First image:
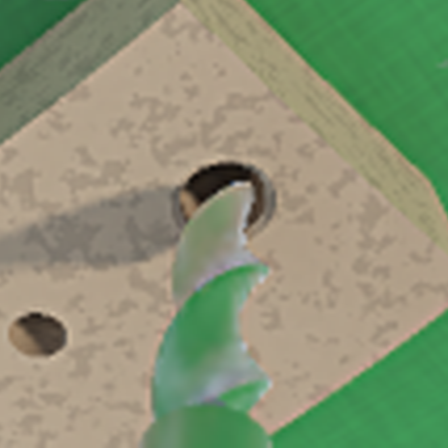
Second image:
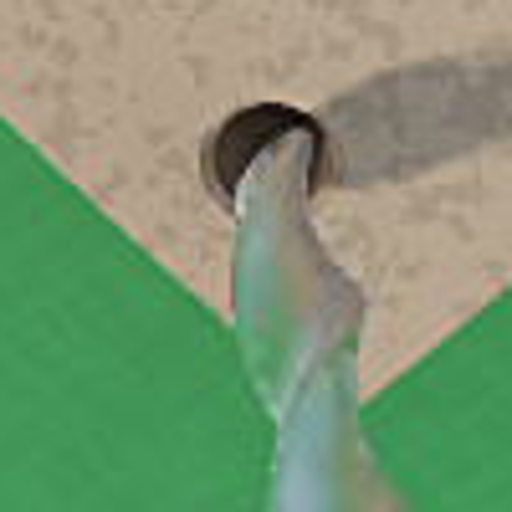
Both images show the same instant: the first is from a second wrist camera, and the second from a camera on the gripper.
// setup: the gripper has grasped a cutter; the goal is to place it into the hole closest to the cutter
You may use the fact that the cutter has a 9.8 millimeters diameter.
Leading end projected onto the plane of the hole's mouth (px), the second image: (273, 162)
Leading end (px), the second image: (273, 174)
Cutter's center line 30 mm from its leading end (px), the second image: (324, 423)
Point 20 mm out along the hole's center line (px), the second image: (274, 275)
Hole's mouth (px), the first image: (223, 203)
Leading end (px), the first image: (224, 214)
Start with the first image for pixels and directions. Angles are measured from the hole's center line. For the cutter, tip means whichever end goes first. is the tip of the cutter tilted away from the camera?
yes
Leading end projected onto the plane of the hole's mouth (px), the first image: (223, 204)
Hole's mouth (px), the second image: (272, 162)
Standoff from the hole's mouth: 2 mm
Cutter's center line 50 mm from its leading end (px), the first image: (207, 432)
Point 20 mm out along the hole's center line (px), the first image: (237, 297)
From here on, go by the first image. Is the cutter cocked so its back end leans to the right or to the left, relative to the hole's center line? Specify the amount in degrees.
Left, 4 degrees
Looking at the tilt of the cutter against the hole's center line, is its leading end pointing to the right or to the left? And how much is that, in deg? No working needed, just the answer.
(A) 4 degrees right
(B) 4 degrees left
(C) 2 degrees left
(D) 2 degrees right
A
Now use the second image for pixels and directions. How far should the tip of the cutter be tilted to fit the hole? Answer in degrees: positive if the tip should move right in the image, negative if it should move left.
+6°
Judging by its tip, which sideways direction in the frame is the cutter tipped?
Left
